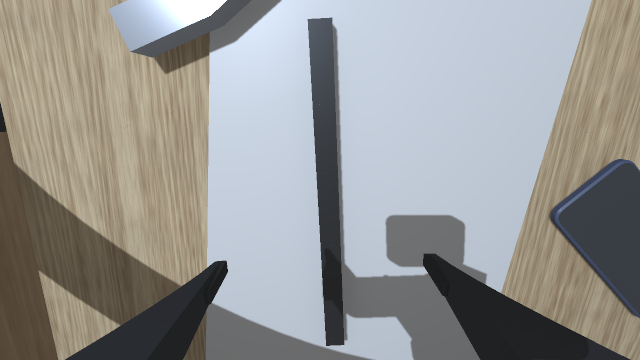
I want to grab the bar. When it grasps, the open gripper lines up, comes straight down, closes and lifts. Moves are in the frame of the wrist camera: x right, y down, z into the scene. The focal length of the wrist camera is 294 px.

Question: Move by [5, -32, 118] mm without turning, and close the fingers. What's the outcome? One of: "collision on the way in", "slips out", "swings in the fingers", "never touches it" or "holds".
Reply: never touches it

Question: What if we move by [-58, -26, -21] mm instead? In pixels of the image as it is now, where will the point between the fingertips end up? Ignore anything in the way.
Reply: [133, 196]

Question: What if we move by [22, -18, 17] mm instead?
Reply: [376, 208]

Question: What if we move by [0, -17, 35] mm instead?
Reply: [323, 208]

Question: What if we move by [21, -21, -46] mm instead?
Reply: [426, 225]
